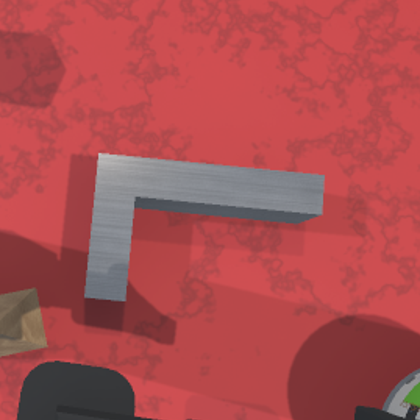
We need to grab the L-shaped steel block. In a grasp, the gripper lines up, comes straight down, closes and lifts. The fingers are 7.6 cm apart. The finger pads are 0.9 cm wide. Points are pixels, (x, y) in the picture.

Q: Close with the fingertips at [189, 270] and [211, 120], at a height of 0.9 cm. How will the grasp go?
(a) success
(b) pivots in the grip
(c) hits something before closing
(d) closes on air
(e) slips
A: a
